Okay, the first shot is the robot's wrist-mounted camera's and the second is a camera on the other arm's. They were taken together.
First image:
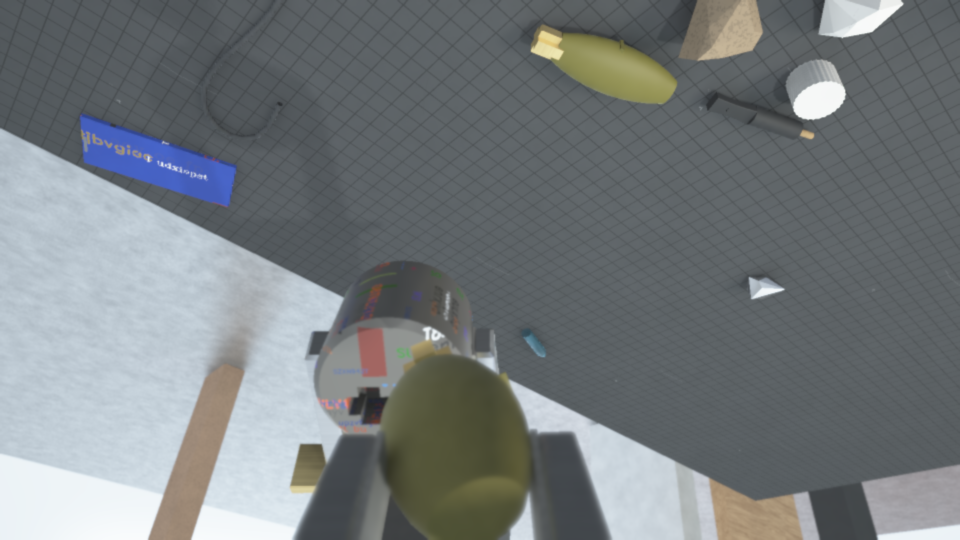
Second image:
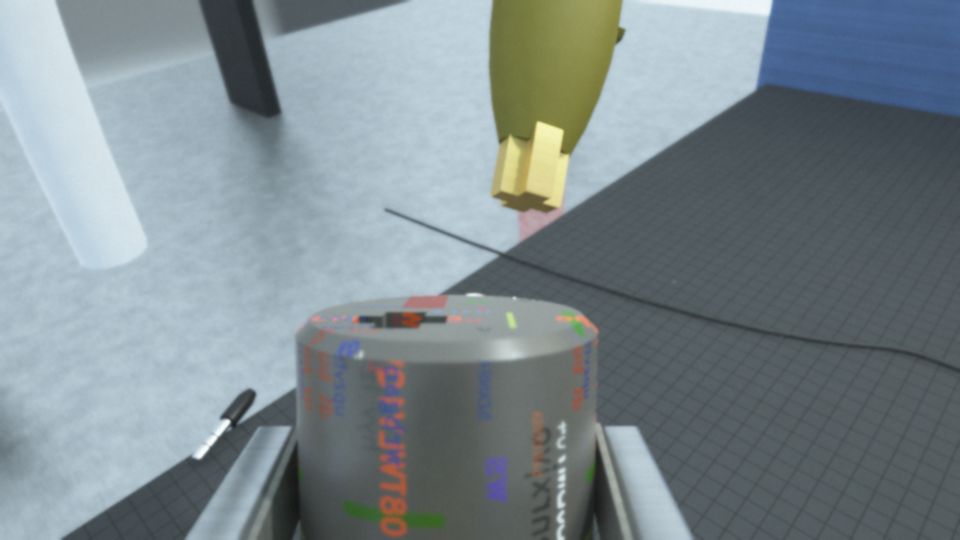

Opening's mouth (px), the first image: (370, 406)
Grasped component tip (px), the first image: (429, 363)
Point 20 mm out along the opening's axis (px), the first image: (359, 447)
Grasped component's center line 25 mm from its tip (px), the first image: (438, 391)
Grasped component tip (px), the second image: (525, 202)
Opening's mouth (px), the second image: (401, 319)
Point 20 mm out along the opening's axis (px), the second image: (399, 198)
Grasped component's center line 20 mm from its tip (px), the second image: (539, 115)
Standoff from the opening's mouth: 19.6 mm
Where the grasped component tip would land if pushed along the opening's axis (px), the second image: (524, 295)
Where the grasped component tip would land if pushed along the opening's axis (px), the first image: (434, 328)
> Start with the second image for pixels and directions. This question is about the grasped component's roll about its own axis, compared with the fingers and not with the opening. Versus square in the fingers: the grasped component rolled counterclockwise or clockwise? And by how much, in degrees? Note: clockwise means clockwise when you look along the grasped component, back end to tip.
21° counterclockwise
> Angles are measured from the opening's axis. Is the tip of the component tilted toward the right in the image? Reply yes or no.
no
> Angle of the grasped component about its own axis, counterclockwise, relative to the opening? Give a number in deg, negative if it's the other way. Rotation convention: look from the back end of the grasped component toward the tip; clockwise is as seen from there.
19
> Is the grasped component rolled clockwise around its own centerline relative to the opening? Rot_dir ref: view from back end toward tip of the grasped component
No
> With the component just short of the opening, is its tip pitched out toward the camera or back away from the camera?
Out toward the camera
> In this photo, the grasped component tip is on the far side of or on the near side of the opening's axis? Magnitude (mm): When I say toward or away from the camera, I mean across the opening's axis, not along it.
28.6 mm to the far side
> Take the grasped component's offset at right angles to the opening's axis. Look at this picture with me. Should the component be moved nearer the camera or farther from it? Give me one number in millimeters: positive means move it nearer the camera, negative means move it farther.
+28.6 mm
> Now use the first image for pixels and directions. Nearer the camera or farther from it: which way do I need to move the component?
Farther from it.
